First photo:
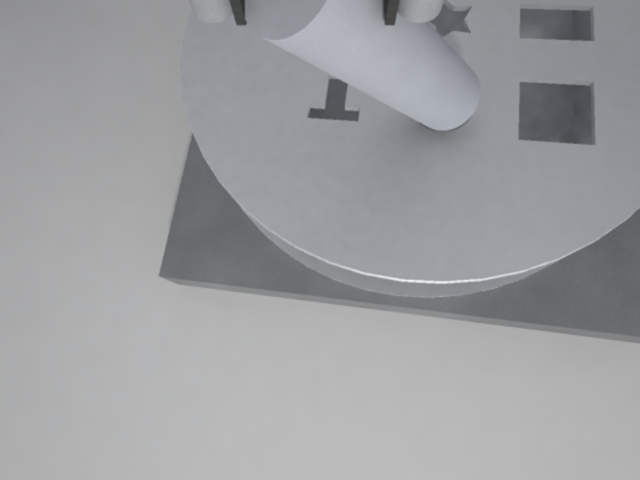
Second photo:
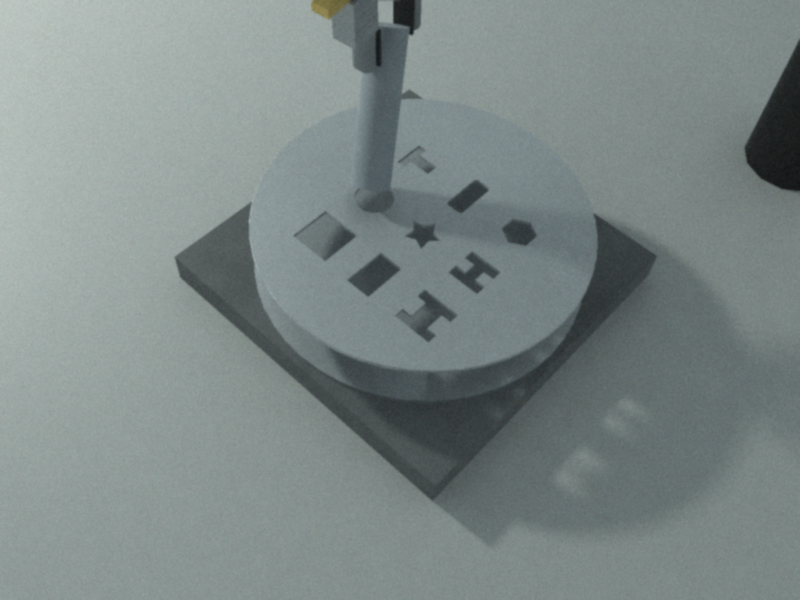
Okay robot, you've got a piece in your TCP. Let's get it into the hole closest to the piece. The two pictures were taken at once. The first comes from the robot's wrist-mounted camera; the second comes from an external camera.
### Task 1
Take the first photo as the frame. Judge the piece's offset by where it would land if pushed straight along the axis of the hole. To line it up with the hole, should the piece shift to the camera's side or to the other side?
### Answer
the other side

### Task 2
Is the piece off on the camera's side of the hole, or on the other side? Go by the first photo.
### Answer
the camera's side

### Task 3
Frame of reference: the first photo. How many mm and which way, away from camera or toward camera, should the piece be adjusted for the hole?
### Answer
3.0 mm away from the camera.

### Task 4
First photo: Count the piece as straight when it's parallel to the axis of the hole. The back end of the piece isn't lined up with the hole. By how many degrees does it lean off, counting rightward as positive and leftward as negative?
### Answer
-22°

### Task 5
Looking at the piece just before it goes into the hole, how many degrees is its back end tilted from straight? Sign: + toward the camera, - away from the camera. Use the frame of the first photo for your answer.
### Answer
+24°

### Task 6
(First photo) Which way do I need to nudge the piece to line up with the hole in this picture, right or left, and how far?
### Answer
Left, 0.9 mm

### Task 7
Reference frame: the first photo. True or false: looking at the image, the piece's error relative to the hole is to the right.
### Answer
True

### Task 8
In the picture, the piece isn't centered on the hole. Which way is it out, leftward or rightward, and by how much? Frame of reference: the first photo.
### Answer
Rightward, 0.9 mm
